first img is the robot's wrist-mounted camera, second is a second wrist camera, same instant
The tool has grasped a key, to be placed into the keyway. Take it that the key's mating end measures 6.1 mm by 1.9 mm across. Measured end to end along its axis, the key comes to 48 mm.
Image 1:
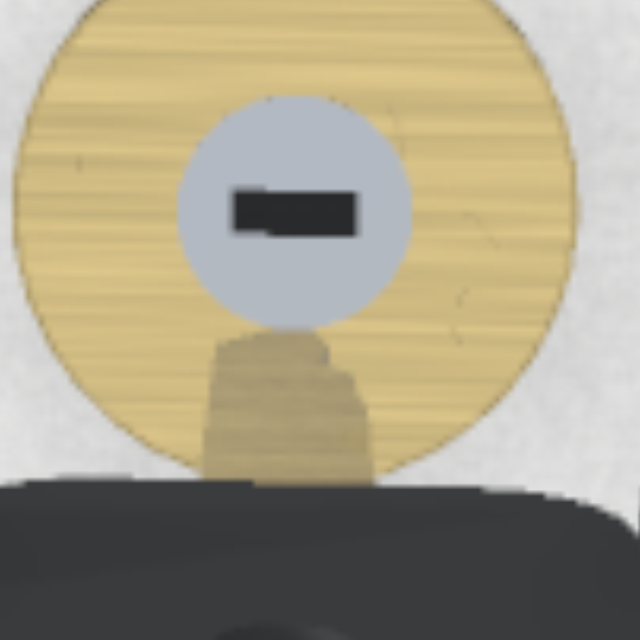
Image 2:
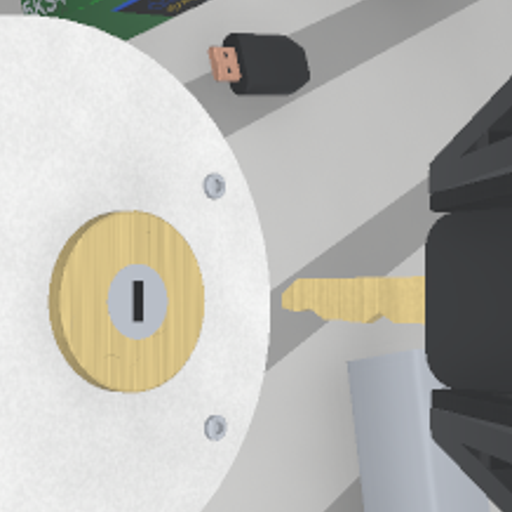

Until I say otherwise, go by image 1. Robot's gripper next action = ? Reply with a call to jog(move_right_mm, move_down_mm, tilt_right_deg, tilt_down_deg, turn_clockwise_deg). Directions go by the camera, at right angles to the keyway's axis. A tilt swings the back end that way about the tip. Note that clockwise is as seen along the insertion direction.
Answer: jog(0.0, 0.1, 0, 0, 0)
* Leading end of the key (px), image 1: x=291, y=353
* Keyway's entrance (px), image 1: x=294, y=213
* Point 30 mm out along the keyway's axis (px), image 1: x=291, y=338
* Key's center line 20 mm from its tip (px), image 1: x=288, y=477
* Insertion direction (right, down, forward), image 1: [0.02, -0.23, 0.97]
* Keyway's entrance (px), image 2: x=138, y=301
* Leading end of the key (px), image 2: x=286, y=300
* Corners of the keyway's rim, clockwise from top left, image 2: x=132, y=281, x=143, y=281, x=143, y=321, x=132, y=322
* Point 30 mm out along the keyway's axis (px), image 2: x=269, y=301
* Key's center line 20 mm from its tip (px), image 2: x=394, y=300
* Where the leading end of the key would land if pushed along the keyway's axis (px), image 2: x=138, y=301
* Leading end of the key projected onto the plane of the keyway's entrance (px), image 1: x=294, y=211
